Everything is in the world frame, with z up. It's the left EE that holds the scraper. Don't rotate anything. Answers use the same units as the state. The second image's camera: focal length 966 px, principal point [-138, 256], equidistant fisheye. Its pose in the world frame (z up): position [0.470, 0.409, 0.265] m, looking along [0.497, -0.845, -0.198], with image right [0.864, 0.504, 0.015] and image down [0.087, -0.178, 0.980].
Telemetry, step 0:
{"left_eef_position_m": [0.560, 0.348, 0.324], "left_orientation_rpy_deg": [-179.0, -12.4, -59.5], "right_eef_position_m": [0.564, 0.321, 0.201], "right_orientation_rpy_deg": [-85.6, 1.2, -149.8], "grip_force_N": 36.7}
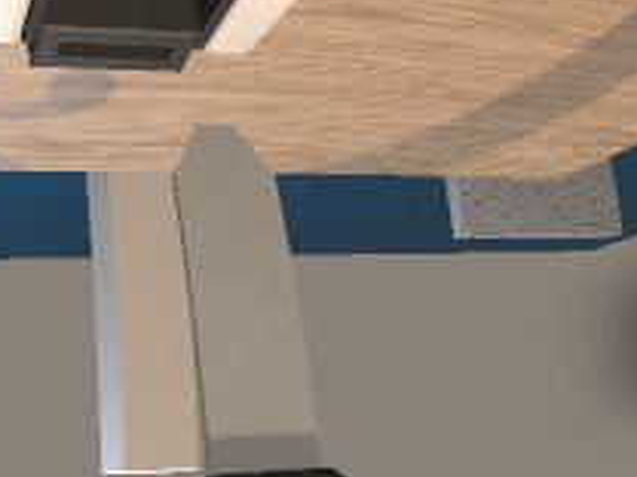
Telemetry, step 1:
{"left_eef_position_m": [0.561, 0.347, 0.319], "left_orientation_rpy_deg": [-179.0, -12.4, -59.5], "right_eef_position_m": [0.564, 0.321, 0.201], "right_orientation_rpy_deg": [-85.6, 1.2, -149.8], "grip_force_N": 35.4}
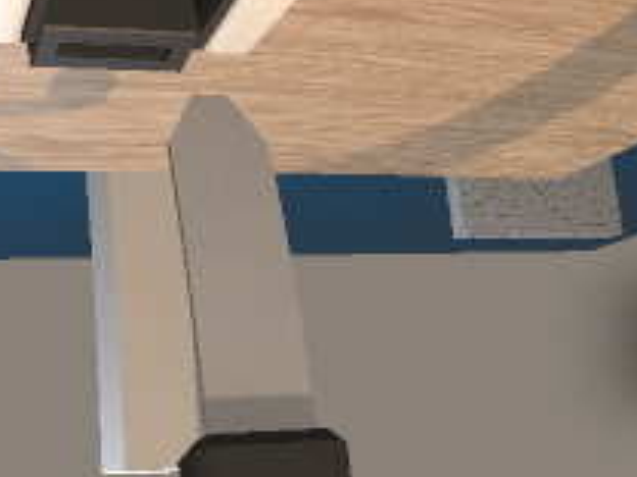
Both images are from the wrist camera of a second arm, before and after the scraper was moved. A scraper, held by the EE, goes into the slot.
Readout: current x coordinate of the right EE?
0.564
